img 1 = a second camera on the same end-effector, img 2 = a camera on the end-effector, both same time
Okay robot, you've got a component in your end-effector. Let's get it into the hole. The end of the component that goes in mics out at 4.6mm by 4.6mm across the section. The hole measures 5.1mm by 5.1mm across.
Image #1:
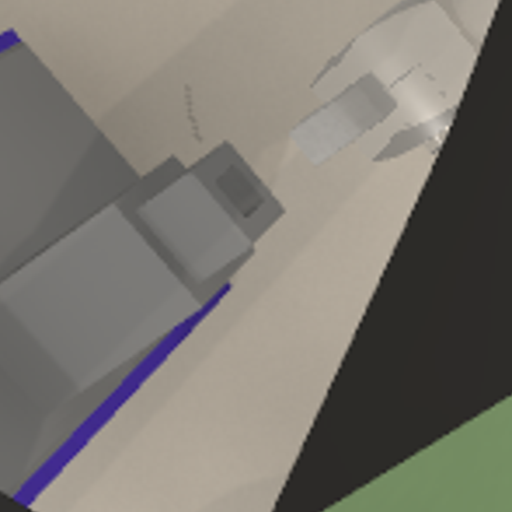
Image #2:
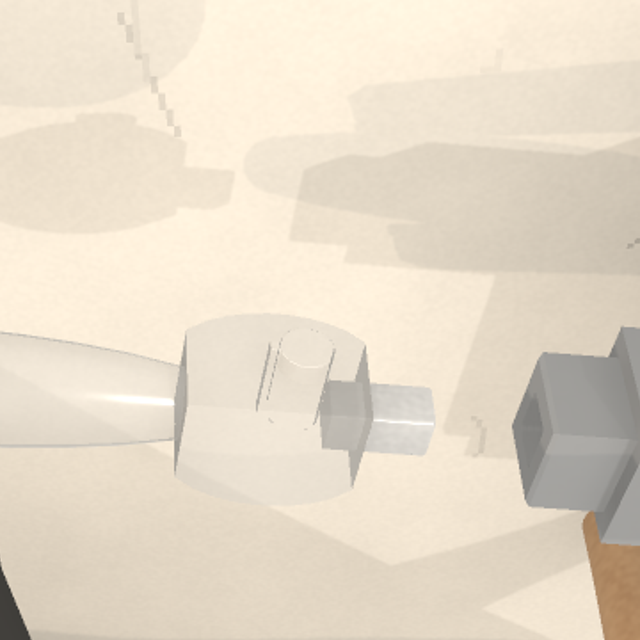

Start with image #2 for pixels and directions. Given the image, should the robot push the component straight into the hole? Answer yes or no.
Yes. It's lined up and straight, so guide it straight in.

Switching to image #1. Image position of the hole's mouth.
(240, 191)

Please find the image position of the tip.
(309, 143)

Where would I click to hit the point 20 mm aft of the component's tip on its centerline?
(458, 37)

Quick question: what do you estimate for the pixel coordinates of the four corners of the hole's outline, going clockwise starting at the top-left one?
(214, 181), (234, 163), (265, 200), (246, 219)

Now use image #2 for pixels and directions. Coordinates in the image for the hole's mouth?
(531, 429)

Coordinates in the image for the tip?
(428, 421)

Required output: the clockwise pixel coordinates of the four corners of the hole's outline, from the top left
(535, 389), (543, 431), (528, 469), (520, 427)

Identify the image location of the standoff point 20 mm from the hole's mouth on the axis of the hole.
(312, 413)

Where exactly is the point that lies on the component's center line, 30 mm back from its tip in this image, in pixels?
(94, 397)

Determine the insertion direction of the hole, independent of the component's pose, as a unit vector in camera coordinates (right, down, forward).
[1.00, 0.07, 0.06]

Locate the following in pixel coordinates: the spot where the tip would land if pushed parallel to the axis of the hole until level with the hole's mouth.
(531, 429)

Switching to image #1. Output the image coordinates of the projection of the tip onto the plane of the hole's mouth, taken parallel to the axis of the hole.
(240, 191)
